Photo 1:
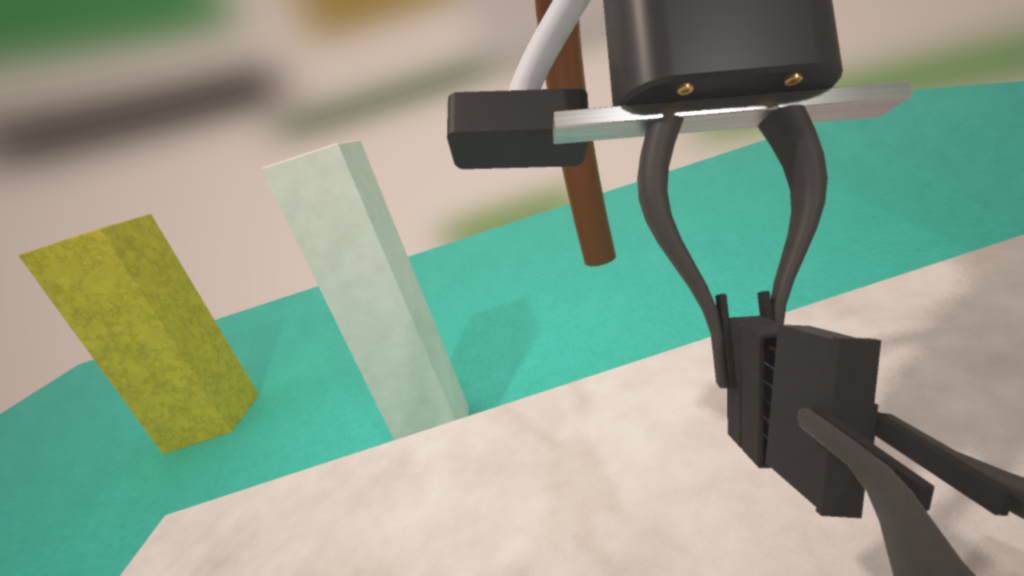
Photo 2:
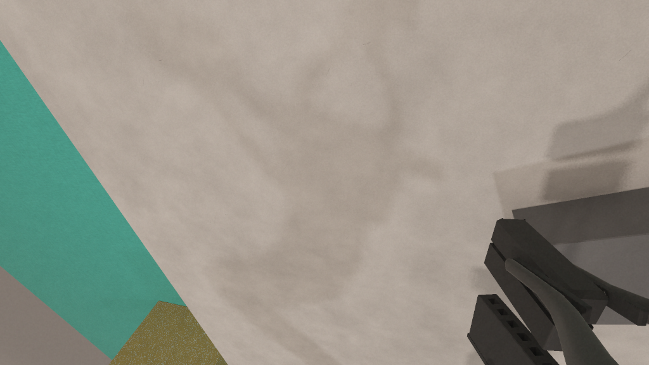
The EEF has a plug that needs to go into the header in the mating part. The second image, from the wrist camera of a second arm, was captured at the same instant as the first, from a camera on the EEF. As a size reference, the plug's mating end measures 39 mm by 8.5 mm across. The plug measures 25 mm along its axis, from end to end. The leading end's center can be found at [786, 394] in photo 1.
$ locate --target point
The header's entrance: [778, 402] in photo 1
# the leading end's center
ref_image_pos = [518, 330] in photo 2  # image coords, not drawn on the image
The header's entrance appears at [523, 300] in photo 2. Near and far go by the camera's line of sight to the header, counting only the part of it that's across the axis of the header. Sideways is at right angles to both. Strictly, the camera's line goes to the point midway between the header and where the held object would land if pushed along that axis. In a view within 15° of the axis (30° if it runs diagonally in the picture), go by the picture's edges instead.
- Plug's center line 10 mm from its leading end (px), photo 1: [809, 407]
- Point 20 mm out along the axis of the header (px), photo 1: [820, 433]
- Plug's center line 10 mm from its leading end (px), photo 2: [512, 350]
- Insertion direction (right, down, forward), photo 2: [0.02, -0.91, -0.41]
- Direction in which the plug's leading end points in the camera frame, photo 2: [0.00, -0.94, -0.34]
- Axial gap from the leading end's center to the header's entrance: 9.1 mm
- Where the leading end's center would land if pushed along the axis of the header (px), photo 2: [525, 312]
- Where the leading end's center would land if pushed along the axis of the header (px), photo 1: [769, 383]
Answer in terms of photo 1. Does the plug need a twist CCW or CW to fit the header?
It needs a 7° twist CCW.
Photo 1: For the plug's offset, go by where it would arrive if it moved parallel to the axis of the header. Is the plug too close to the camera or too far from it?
Too close
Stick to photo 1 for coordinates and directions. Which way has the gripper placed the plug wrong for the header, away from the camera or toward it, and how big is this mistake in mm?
Toward the camera, 5.9 mm.
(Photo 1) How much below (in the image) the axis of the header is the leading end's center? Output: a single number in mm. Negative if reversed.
-2.9
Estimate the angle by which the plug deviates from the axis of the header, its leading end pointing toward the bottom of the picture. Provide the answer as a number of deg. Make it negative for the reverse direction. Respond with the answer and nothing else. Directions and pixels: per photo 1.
4
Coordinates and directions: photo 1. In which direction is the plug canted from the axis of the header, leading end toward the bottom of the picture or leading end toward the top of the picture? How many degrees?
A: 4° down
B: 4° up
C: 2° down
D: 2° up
A
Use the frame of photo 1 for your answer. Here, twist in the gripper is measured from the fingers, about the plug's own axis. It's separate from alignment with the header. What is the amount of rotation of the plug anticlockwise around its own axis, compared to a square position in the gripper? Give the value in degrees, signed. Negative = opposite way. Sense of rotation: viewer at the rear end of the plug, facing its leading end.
0
